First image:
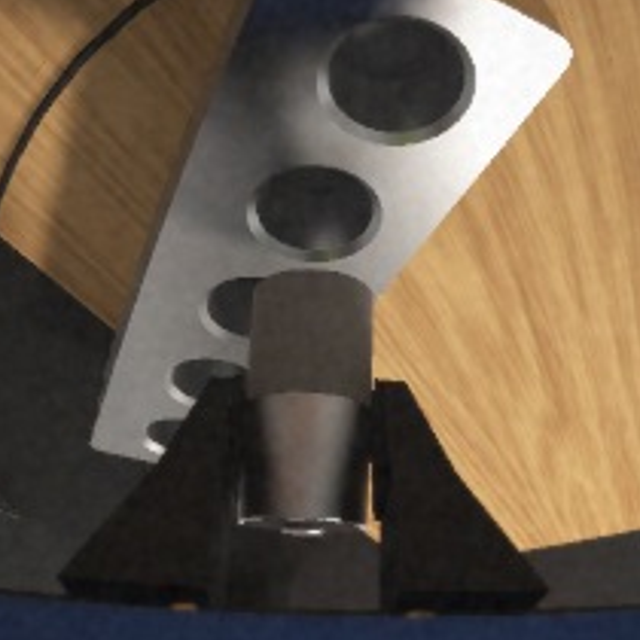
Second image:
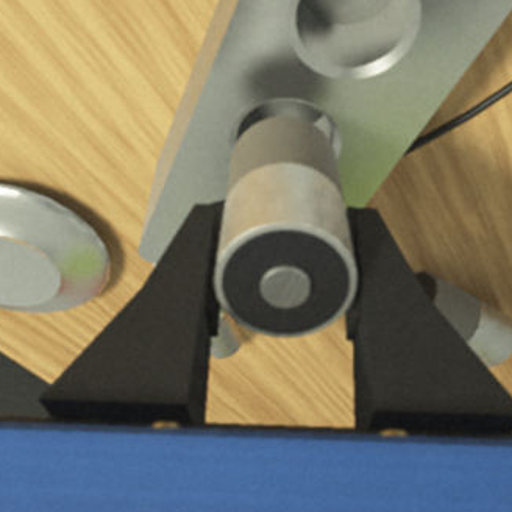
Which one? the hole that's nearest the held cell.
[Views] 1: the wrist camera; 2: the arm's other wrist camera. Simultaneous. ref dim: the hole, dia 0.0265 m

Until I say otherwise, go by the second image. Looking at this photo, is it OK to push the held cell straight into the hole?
No. Swing the held cell's back end 16° farther from the camera, pivoting on its tip. Move the held cell 7.3 mm farther from the camera. Then guide it straight in.
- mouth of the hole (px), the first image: x=314, y=216
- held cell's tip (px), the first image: x=313, y=294
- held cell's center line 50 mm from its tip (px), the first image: x=302, y=526
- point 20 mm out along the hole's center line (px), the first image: x=312, y=283
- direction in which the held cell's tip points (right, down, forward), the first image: [0.05, -0.97, 0.24]
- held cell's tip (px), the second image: x=283, y=165
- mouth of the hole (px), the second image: x=284, y=144
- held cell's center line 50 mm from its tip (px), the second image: x=285, y=284
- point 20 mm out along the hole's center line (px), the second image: x=283, y=196
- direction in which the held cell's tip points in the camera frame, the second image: [0.02, -0.54, 0.84]
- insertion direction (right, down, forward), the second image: [0.03, -0.75, 0.66]
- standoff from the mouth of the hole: 16.8 mm
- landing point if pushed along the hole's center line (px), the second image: x=284, y=123
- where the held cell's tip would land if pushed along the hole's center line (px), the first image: x=314, y=239
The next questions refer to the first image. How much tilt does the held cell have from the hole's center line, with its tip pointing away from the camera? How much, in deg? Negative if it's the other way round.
-16
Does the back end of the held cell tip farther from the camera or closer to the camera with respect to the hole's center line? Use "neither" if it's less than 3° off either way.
farther
